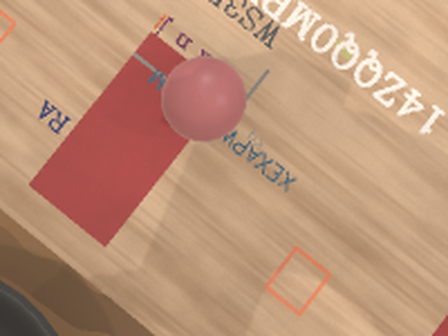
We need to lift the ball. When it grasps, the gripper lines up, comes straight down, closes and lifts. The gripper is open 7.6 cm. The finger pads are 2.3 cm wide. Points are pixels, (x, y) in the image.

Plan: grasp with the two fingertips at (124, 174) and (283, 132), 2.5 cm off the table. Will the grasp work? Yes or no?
No
